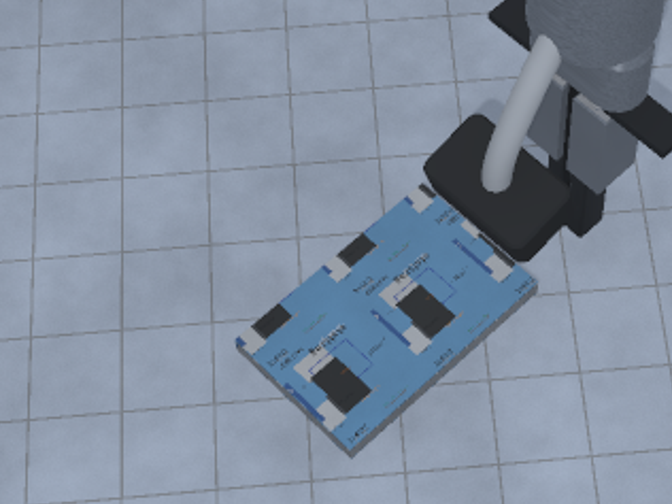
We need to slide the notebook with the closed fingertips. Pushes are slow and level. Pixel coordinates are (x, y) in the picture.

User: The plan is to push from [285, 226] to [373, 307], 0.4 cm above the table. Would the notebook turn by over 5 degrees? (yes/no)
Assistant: no
